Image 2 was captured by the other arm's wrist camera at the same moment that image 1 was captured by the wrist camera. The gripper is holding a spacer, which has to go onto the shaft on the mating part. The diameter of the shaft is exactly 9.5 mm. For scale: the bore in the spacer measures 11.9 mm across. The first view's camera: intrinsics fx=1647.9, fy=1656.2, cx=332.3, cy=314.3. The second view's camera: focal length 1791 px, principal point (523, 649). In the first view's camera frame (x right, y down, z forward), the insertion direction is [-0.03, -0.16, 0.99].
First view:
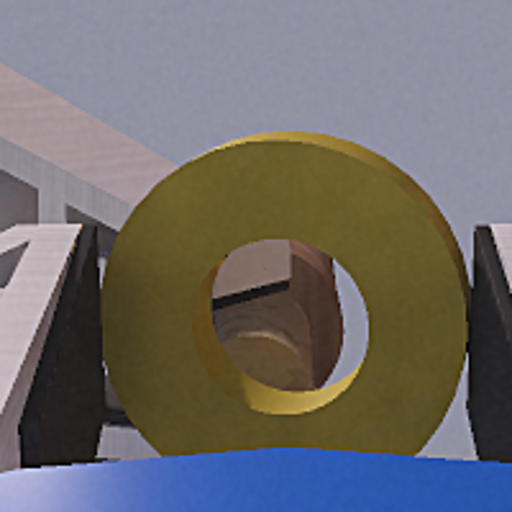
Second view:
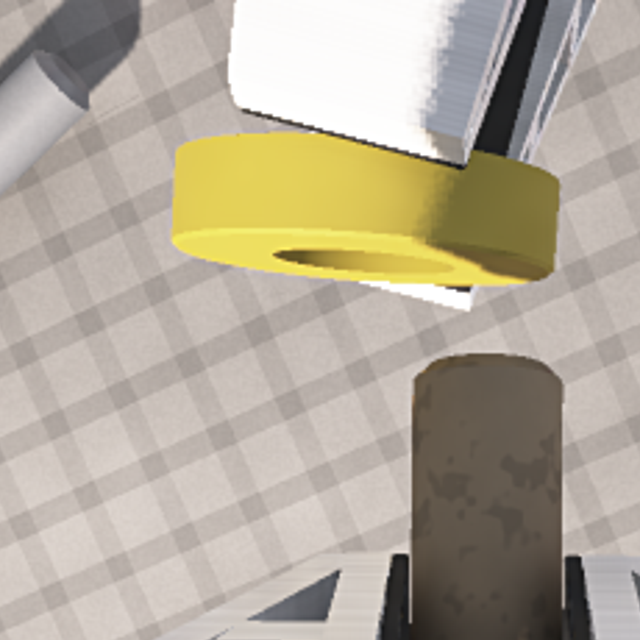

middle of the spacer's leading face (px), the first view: (294, 309)
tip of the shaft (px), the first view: (252, 400)
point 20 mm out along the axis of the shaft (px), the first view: (245, 468)
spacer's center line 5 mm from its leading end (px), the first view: (281, 325)
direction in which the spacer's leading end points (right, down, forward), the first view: [0.15, -0.21, 0.97]
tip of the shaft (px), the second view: (487, 367)
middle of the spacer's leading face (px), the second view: (364, 262)
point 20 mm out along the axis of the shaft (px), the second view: (490, 60)
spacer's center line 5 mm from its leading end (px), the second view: (369, 184)
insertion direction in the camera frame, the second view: [-0.01, 1.00, -0.08]
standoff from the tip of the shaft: 7.7 mm
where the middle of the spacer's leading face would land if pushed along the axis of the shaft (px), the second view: (363, 377)
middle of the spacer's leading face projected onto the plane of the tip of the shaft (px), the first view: (293, 292)

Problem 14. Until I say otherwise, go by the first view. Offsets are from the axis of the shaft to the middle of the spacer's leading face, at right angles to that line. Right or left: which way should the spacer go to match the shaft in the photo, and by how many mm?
Left, 3.2 mm

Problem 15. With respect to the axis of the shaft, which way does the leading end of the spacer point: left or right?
right

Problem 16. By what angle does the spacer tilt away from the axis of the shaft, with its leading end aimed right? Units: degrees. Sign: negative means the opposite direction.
10

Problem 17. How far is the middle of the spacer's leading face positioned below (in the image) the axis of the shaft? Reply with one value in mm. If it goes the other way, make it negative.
-8.1

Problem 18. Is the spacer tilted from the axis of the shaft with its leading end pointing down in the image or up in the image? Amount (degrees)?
up, 3°

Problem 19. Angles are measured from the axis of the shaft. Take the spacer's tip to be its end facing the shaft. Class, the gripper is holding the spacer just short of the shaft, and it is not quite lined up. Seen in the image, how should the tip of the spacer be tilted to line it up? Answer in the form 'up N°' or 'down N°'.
down 3°

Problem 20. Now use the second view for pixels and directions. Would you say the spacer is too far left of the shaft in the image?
Yes
